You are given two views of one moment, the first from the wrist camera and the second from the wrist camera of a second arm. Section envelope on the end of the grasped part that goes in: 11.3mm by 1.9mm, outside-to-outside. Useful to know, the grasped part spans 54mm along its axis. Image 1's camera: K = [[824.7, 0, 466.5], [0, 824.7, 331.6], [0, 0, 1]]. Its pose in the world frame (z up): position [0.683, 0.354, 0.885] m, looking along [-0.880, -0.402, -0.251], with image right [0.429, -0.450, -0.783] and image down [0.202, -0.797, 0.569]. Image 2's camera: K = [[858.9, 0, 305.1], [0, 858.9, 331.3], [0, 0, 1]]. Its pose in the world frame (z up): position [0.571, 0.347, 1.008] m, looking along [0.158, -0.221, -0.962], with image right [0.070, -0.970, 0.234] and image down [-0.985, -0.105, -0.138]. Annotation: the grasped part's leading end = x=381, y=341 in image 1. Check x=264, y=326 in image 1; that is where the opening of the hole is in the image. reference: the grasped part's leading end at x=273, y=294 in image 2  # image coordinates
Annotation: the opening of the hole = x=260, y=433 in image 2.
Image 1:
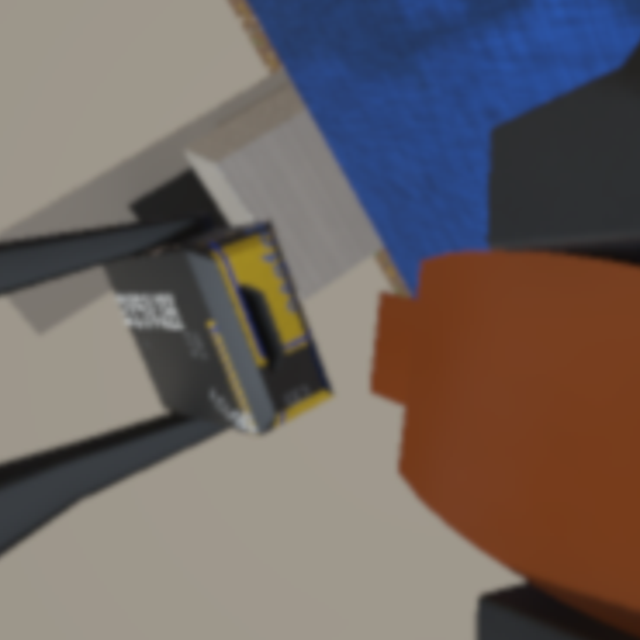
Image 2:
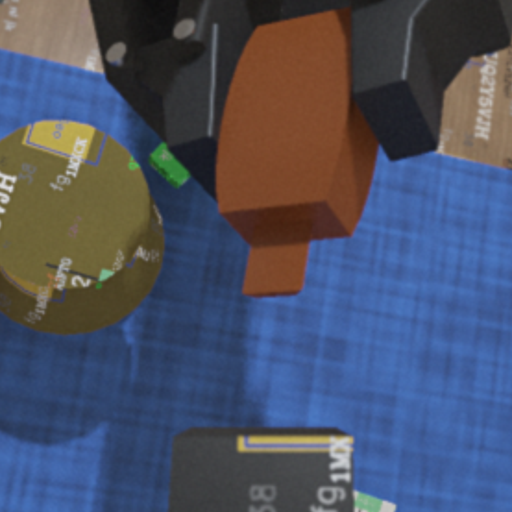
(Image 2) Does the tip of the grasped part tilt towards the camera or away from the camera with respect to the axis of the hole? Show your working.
Tip at x=273, y=294
50 mm back along its center line: x=314, y=56
If it were straight, that would be at x=278, y=62
The difference has a component of 9.1 px towards the camera
At about 3.77 px/mm, that's 9.1 / 3.77 = 2.4 mm
Its back end leans asin(2.4 / 50) = 3° that way, so its tip points away from the camera
So: away
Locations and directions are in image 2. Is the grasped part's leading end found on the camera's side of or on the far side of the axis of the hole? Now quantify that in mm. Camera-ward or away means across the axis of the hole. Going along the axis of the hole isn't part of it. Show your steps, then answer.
Image 2: tip at x=273, y=294, hole at x=260, y=433
Image 1: tip at x=381, y=341, hole at x=264, y=326
Let g be the gap along the axis, d the offset away from image 2's camera, and s the offset to the right in image 2
s ≈ 1.7 mm
In image 2 it looks 22.8 mm out along the axis: 0.95 g - 0.32 d = 22.8
In image 1 it looks 12.4 mm out along the axis: 0.43 g + 0.79 d + 0.43 s = 12.4
Solving: g = 24.5 mm, d = 1.4 mm
So: far side, 1.4 mm
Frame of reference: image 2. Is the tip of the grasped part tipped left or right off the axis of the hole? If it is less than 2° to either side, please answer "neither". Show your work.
Tip at x=273, y=294
50 mm back along its center line: x=314, y=56
If it were straight, that would be at x=278, y=62
The difference has a component of 35.6 px right
At about 5.28 px/mm, that's 35.6 / 5.28 = 6.7 mm
Its back end leans asin(6.7 / 50) = 8° that way, so its tip points left
So: left
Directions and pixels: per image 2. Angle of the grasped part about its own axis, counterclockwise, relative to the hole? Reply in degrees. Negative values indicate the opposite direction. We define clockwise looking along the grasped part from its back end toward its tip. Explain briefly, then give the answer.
Across its tip, its midline runs from x=246, y=296 to x=302, y=292
Matched to the hole, that would run from x=242, y=290 to x=305, y=298
So it's rolled about 24° clockwise
So: -24
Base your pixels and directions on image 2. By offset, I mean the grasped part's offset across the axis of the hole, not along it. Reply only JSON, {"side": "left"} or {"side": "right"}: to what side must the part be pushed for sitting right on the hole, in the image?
{"side": "left"}
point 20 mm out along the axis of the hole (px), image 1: x=344, y=331
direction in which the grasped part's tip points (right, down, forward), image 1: [-0.64, -0.17, 0.75]
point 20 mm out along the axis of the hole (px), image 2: x=262, y=315
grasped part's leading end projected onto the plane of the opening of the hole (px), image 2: x=271, y=436
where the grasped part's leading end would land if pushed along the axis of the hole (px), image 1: x=278, y=334
